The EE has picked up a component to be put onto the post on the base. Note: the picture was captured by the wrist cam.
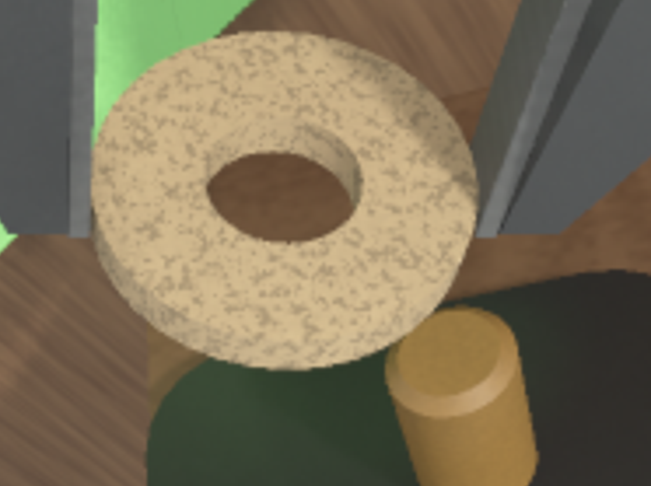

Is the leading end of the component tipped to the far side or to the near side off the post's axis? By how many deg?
far side, 5°
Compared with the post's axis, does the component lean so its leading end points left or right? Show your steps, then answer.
Leading end at [276, 212]
10 mm back along its center line: [294, 125]
If it were straight, that would be at [246, 129]
The difference has a component of 46.8 px right
At about 13.52 px/mm, that's 46.8 / 13.52 = 3.5 mm
Its tail end leans asin(3.5 / 10) = 20° that way, so its leading end points left
=> left
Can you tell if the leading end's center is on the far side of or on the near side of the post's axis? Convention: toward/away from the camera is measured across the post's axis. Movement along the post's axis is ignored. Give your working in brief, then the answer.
Leading end at [276, 212], post at [448, 353]
Gap along the axis ≈ 24.4 mm
Pushed straight on, it lands at [336, 374]
Its miss has a component of 16.0 px to the far side
Scale that way ≈ 8.79 px/mm
Offset = 16.0 / 8.79 = 1.8 mm
=> far side
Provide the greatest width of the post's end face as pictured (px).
105 px
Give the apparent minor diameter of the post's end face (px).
83 px
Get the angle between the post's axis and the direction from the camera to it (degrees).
35°
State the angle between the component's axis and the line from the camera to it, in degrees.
40°
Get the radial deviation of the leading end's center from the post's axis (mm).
10.4 mm
